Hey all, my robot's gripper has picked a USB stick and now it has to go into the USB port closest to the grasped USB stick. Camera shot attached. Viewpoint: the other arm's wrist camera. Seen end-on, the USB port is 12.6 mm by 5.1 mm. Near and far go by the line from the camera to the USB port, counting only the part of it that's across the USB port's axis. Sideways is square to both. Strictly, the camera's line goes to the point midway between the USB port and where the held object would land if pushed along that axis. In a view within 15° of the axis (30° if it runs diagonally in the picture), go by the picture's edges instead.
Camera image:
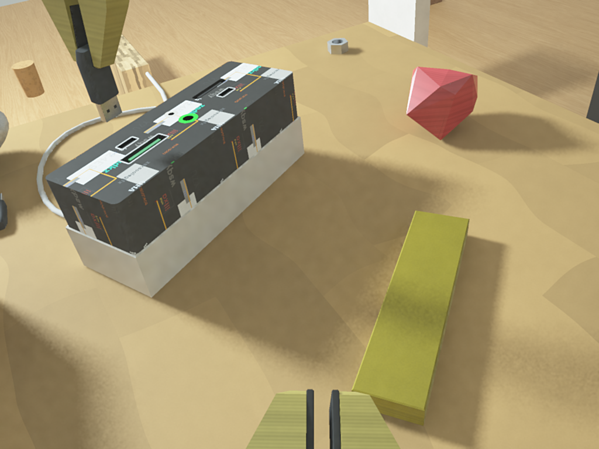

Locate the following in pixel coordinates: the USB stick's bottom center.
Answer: (112, 116)
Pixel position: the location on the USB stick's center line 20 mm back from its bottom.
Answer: (100, 84)
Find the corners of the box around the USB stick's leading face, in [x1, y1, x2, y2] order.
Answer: [101, 110, 122, 122]
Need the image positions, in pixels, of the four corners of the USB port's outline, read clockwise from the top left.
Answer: (116, 147), (131, 137), (137, 138), (122, 149)
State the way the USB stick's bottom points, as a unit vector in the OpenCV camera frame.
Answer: [0.07, 0.74, 0.67]
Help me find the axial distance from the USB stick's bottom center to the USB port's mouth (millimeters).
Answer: 19
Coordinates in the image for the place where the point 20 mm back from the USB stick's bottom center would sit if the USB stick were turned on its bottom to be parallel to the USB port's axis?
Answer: (100, 83)
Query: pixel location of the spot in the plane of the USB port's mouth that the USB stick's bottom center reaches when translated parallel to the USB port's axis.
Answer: (122, 146)
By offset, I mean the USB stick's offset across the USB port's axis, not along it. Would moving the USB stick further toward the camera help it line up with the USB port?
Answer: No
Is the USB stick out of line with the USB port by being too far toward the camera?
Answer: Yes
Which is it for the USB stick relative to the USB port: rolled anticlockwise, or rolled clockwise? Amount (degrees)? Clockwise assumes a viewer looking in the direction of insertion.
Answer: 0 degrees
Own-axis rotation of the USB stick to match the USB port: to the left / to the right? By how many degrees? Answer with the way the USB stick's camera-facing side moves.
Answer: 0 degrees
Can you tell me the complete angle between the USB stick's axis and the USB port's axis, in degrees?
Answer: 3
